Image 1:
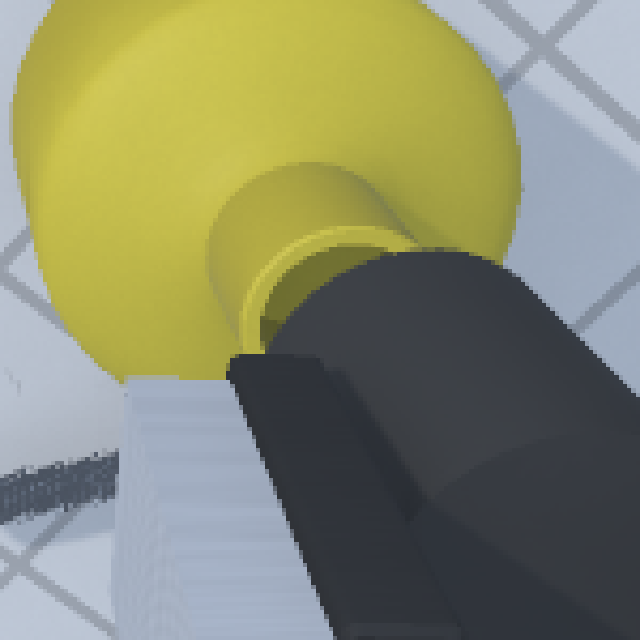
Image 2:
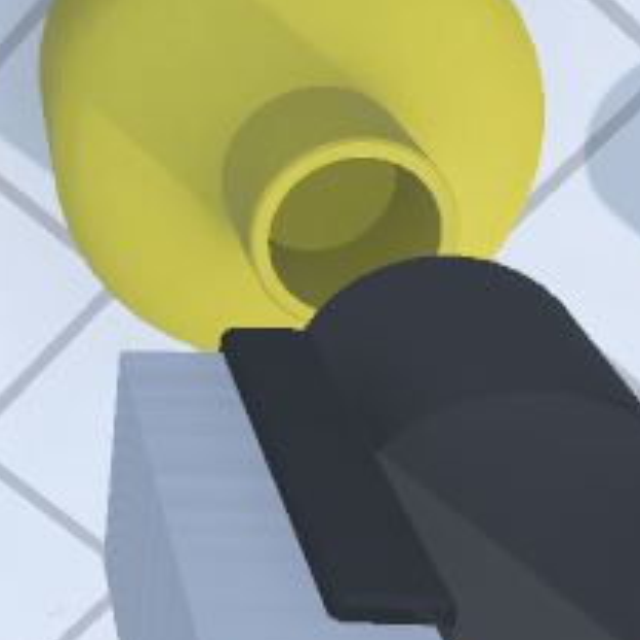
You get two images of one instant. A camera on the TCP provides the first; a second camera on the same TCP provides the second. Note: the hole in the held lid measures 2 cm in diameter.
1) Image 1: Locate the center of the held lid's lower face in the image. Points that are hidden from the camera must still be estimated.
[402, 383]
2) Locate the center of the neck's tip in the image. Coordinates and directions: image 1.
[345, 322]
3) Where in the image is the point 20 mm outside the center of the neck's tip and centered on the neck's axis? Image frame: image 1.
[412, 427]
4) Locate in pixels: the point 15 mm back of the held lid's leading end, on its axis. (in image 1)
[481, 490]
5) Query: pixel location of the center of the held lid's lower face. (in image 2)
[435, 394]
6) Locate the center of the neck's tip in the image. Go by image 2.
[354, 237]
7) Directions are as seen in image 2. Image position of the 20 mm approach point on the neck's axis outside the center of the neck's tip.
[412, 327]
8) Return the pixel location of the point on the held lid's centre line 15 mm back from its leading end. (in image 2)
[478, 479]
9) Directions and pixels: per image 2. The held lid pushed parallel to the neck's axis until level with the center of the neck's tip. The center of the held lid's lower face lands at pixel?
[369, 287]
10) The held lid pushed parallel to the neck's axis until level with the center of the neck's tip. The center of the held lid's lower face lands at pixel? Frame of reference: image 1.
[330, 272]
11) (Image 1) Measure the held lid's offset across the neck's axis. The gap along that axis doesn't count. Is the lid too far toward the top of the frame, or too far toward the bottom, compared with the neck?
Too far toward the top
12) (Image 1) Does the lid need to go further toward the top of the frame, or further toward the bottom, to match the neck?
Further toward the bottom
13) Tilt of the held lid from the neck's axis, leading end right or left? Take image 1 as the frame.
Left
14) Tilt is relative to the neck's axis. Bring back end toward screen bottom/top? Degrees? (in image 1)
Toward screen top, 3°
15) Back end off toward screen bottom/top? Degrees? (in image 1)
Toward screen bottom, 3°
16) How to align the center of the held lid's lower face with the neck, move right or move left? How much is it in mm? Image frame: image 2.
2.0 mm left
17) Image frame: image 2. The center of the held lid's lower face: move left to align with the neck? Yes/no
Yes
